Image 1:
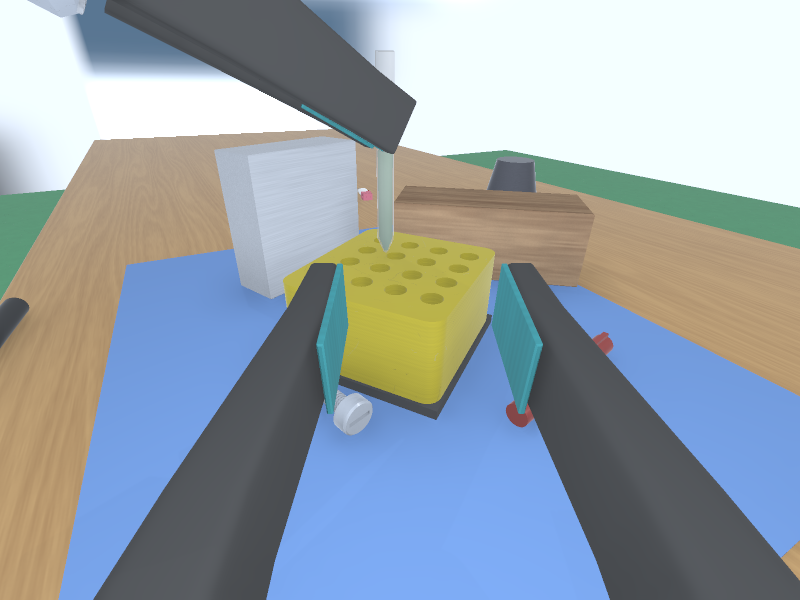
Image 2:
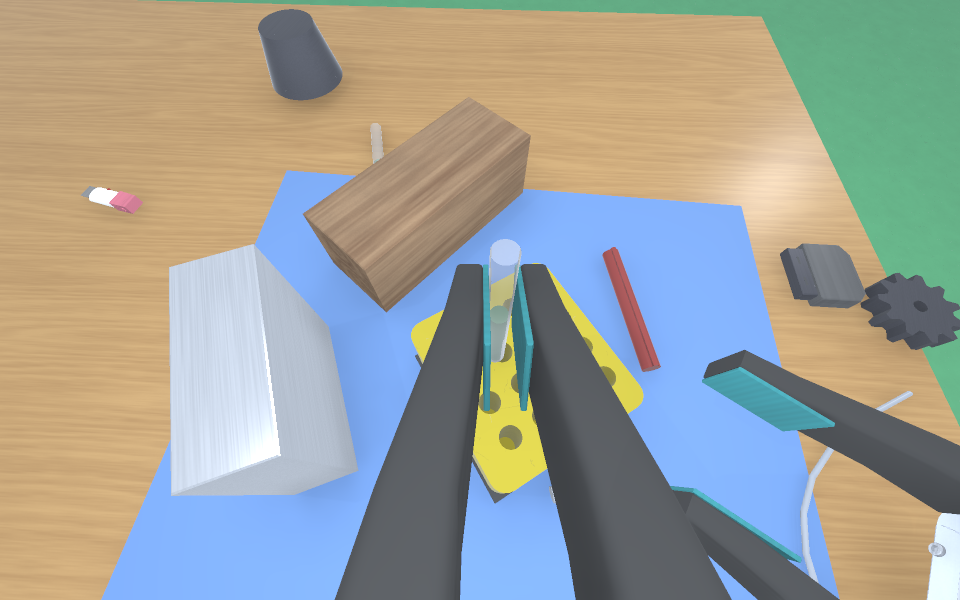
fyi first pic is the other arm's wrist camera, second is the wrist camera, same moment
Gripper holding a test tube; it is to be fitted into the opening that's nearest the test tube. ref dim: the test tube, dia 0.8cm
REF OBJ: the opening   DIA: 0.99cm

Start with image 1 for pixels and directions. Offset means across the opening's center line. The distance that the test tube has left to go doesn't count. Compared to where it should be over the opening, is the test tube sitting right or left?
left

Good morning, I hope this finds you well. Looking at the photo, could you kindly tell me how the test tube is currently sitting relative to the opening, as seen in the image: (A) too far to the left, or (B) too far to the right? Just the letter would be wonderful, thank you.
A

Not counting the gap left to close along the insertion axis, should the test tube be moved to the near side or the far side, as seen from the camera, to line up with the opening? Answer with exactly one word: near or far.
near
